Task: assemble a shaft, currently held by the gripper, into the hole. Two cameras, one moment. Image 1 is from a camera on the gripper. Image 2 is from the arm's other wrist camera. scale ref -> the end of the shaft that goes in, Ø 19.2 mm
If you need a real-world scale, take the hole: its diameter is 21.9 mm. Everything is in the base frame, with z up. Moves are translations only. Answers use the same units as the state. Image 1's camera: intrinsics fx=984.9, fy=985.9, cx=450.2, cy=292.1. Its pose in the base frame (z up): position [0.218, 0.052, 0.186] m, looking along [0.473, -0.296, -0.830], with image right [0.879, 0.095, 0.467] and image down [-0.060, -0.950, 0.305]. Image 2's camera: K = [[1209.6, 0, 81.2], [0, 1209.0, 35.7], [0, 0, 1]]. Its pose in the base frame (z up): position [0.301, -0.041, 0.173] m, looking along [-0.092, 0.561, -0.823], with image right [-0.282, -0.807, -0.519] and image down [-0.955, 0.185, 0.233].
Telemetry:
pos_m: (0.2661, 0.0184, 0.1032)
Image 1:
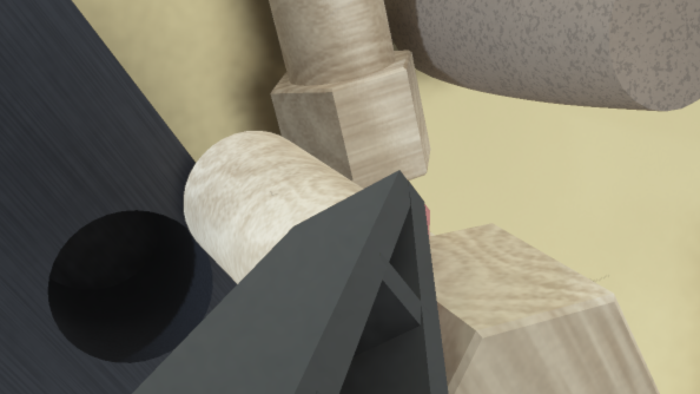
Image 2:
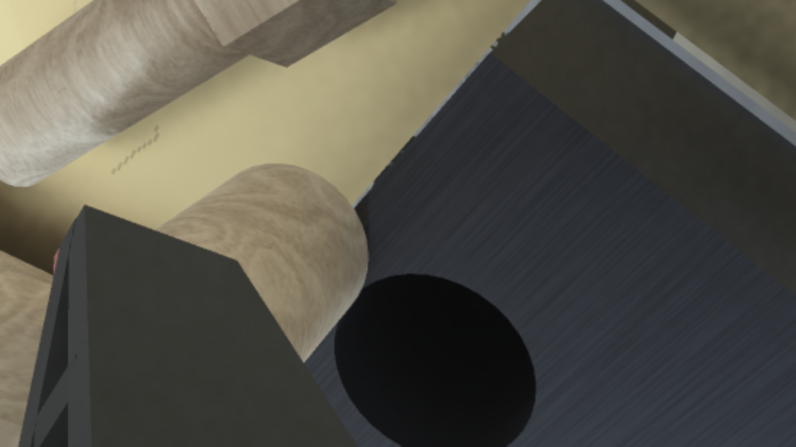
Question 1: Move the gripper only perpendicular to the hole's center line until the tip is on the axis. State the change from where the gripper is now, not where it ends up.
(-0.0157, -0.0126, 0.0000)
